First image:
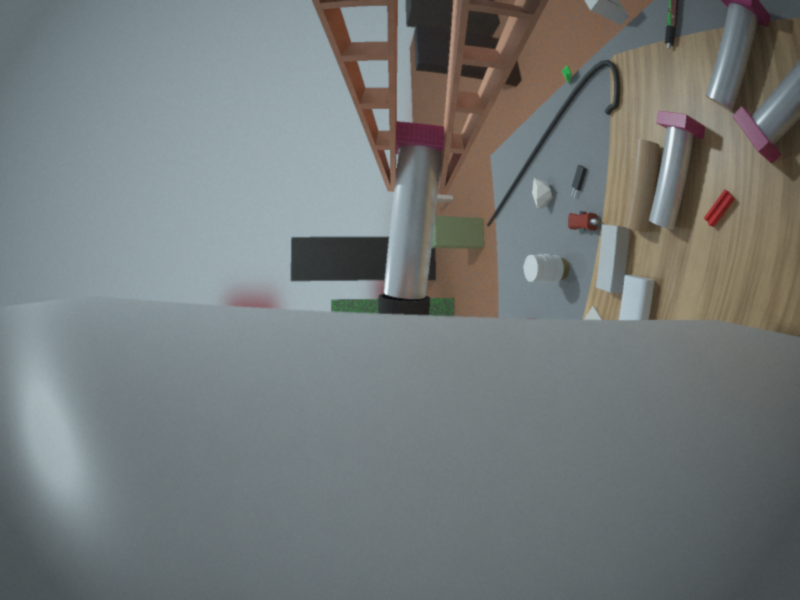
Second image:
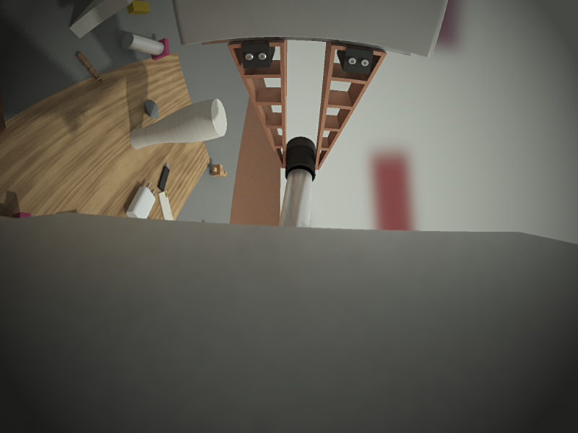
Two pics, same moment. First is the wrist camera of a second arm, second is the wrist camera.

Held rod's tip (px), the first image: (404, 293)
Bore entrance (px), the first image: (404, 296)
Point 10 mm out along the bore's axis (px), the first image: (404, 278)
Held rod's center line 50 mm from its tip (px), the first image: (414, 201)
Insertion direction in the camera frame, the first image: [-0.04, 0.98, 0.17]
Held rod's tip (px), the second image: (299, 178)
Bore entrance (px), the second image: (300, 175)
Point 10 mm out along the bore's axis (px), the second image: (300, 183)
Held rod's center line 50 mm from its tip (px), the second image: (294, 221)
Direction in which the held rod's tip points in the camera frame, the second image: [0.12, -0.76, 0.64]
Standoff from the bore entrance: 1 mm
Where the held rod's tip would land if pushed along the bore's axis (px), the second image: (299, 177)
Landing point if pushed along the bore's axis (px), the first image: (404, 295)
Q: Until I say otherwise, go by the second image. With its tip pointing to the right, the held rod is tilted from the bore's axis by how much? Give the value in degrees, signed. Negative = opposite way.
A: 4.0
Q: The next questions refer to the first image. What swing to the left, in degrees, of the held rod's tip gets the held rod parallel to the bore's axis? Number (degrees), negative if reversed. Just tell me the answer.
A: -4.0
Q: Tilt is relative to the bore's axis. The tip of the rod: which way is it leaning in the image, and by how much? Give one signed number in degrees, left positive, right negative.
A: 4.0°
